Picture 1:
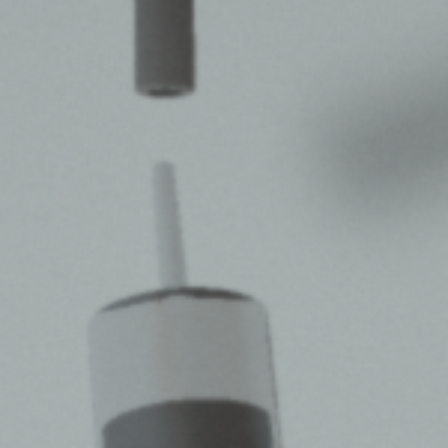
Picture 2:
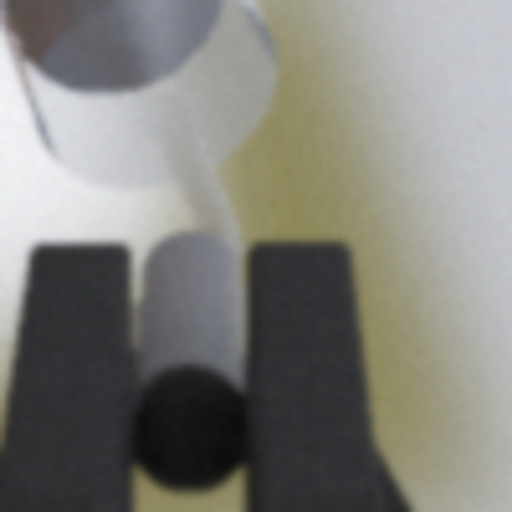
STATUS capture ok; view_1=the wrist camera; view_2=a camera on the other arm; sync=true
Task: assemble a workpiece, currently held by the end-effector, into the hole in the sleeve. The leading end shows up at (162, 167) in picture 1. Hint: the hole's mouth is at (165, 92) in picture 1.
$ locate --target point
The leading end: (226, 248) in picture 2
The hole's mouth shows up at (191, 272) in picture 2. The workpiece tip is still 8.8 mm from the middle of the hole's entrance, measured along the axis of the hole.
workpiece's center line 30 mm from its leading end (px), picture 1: (183, 392)
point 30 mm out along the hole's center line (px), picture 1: (167, 335)
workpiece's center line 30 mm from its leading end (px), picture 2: (130, 33)
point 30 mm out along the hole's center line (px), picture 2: (192, 105)
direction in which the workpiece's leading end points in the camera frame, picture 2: [0.26, 0.66, -0.70]
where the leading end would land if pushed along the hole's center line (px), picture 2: (227, 304)
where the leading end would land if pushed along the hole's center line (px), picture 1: (162, 99)

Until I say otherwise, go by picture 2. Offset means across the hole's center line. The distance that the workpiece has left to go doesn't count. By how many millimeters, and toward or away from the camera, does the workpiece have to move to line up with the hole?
3 mm toward the camera.

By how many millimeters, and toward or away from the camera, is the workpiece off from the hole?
3 mm away from the camera.

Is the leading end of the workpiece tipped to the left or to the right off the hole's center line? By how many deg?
right, 15.7°

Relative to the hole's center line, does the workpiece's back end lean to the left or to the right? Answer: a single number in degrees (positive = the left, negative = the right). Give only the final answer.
15.7

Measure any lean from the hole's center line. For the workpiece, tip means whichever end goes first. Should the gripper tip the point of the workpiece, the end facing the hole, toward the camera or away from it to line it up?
Toward the camera
